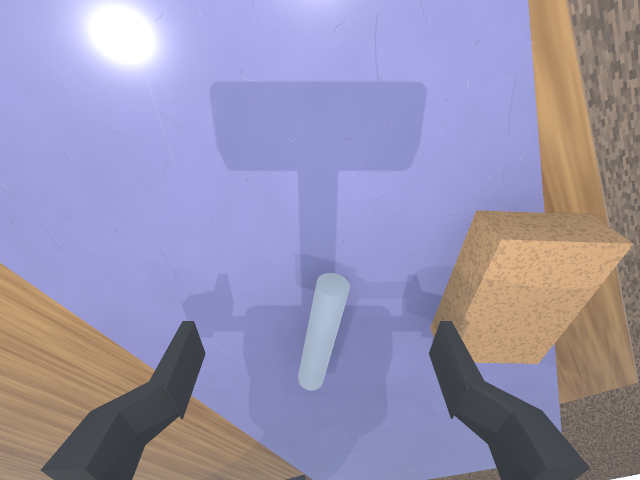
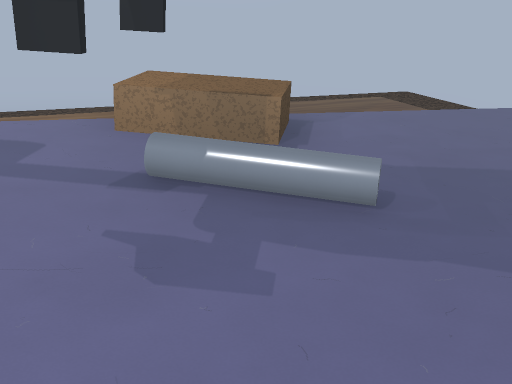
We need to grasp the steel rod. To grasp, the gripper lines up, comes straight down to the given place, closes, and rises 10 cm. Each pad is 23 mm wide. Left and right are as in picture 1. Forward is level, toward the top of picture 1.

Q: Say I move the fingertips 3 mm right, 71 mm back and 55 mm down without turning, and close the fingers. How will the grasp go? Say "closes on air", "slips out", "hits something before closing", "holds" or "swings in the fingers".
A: holds

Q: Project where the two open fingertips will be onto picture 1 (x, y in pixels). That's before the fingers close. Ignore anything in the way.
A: (250, 336) and (393, 336)

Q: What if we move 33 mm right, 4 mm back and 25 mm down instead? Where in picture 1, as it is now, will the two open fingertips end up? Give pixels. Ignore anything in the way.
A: (279, 302) and (479, 302)

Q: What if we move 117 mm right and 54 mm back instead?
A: (434, 398) and (623, 397)

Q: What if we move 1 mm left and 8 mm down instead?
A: (204, 324) and (427, 324)

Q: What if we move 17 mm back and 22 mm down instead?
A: (220, 323) and (414, 323)
